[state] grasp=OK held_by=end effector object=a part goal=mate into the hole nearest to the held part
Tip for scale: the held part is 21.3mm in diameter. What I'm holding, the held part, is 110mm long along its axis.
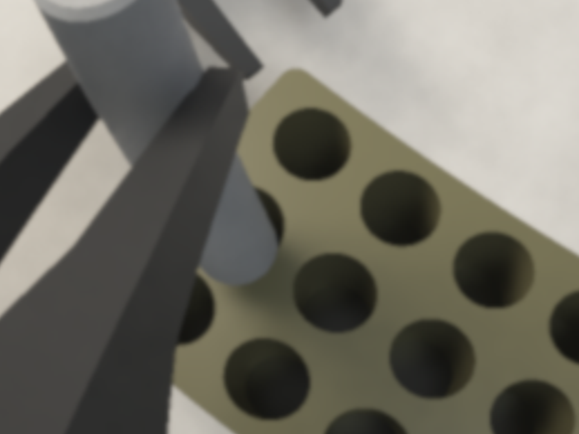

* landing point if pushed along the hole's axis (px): [240, 255]
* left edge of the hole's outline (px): [203, 215]
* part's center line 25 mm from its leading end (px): [212, 206]
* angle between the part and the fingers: 66°
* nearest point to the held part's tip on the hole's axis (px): [240, 213]
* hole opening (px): [244, 223]

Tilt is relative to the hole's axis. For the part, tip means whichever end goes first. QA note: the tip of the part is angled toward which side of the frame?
Right

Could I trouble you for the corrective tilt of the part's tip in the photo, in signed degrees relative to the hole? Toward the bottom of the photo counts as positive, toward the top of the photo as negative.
-8°

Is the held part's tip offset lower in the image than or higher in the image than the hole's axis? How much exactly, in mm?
9 mm lower

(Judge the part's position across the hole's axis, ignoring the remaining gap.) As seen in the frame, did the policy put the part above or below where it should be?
Below
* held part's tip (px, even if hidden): [236, 247]
